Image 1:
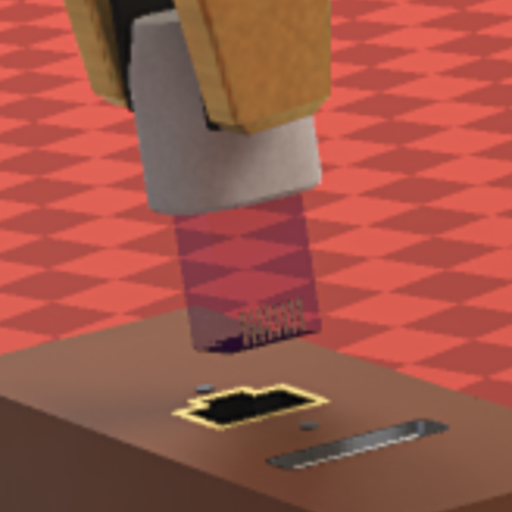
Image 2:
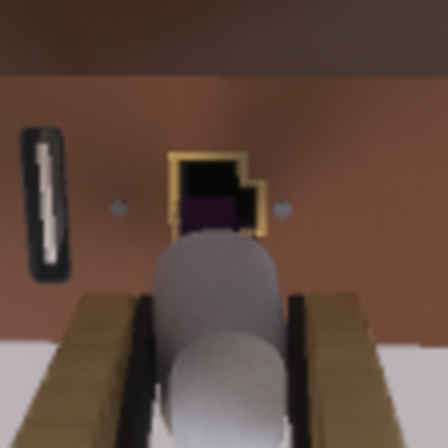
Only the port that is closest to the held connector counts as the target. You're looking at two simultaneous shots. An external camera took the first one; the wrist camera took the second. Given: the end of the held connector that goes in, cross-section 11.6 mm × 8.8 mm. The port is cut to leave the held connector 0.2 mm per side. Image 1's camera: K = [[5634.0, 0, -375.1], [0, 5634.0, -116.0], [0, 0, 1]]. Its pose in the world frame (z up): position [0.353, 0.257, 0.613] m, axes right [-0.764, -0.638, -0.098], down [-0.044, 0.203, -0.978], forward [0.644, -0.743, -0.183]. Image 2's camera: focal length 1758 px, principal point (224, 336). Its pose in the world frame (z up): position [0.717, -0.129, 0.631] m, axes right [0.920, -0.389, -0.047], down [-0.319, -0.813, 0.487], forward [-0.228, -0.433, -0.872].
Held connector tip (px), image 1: (257, 341)
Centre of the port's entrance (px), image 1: (251, 407)
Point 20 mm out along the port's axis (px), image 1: (236, 219)
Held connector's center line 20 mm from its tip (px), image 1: (228, 150)
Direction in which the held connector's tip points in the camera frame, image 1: [0.16, 0.98, 0.08]
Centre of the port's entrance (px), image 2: (209, 207)
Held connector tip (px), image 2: (204, 244)
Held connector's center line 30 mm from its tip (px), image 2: (224, 379)
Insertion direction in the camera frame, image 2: [0.05, -0.49, 0.87]
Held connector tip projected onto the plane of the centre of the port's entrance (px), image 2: (207, 218)
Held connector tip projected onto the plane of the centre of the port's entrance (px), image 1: (263, 404)
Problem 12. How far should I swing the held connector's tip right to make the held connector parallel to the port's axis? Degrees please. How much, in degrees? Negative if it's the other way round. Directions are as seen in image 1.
-4
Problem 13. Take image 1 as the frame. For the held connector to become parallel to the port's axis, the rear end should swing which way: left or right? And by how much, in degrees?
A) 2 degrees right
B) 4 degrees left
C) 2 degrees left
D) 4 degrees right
D
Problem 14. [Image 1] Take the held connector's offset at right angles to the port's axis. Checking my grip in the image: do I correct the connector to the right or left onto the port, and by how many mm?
Left, 1.2 mm
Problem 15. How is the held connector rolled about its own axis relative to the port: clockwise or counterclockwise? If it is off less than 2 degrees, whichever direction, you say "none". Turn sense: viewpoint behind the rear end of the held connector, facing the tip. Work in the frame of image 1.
none
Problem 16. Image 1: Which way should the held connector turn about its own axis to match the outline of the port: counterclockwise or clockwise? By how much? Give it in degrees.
0 degrees
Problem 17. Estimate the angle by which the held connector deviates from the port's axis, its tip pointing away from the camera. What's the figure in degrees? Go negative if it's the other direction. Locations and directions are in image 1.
-6
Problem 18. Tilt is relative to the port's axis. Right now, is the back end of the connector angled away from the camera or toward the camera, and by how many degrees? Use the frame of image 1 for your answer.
Away from the camera, 6 degrees
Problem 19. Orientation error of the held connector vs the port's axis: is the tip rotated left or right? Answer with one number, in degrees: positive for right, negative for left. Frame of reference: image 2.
-7
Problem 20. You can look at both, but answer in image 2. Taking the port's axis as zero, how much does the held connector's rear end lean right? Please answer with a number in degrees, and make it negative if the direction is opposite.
7
